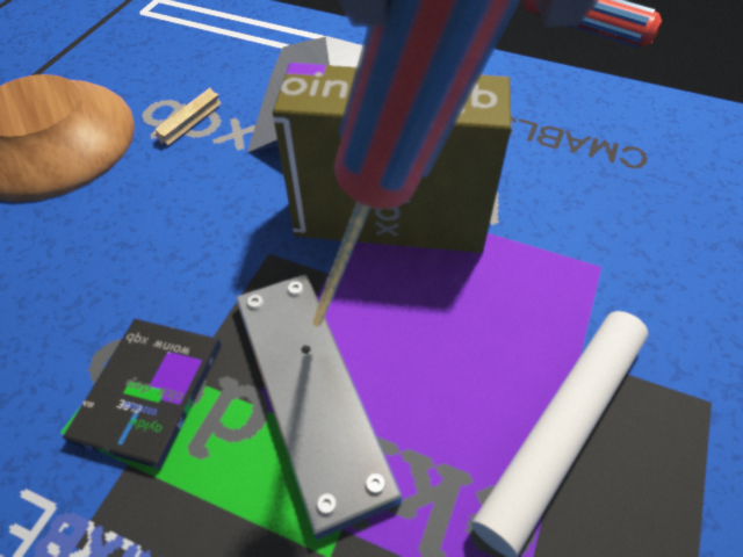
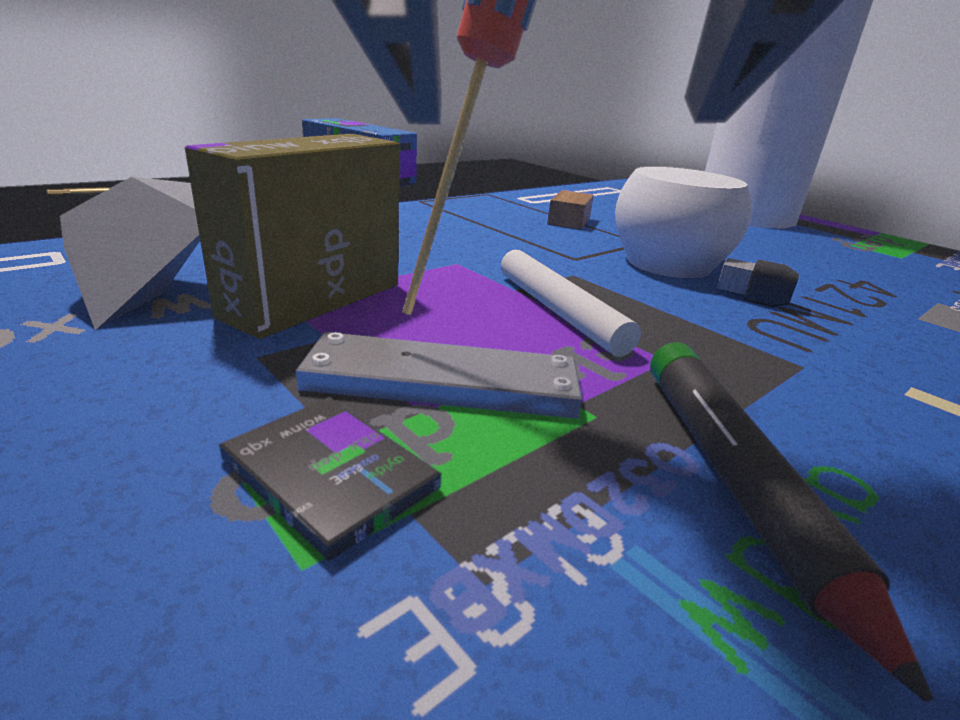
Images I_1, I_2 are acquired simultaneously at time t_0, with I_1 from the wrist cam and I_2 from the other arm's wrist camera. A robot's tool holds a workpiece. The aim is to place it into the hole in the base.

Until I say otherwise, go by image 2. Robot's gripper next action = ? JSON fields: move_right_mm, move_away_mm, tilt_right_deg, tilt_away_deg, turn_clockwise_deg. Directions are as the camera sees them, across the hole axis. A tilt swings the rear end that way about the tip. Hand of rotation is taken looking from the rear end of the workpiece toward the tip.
{"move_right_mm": 0.0, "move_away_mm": -5.1, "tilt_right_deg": -15, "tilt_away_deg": -7, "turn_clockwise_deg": -22}
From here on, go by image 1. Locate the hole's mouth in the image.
(305, 349)
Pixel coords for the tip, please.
(316, 322)
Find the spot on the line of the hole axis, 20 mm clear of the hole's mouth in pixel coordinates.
(298, 315)
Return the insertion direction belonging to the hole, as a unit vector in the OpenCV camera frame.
[0.01, 0.59, 0.80]
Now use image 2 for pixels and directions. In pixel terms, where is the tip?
(406, 313)
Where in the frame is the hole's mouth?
(406, 353)
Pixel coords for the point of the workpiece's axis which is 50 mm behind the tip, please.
(456, 146)
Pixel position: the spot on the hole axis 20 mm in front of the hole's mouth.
(407, 292)
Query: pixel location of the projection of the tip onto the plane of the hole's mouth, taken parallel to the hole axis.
(406, 346)
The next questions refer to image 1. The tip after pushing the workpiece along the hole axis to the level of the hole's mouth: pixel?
(319, 341)
